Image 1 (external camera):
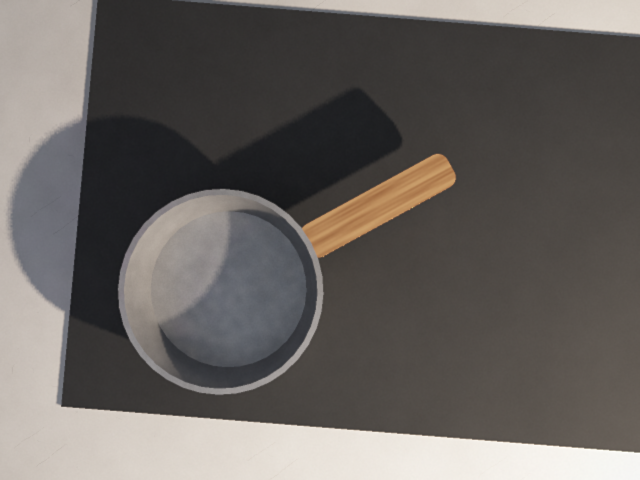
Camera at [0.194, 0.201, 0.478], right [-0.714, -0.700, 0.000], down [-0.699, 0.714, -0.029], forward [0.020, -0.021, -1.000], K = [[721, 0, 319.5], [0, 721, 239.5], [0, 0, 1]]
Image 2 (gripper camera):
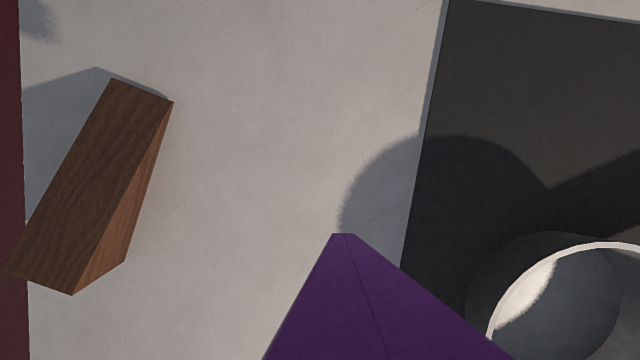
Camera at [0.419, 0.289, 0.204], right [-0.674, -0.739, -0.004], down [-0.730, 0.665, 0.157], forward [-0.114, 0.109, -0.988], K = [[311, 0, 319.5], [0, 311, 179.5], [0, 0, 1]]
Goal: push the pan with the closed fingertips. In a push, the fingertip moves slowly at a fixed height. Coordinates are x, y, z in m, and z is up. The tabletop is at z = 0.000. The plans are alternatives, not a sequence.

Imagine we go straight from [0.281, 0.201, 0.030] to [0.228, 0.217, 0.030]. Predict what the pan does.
It slides, and turns clockwise by about 20° (seen from above).

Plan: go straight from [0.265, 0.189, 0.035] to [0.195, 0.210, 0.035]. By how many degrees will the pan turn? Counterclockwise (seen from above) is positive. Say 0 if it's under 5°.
-34

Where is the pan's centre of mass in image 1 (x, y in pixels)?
[237, 283]
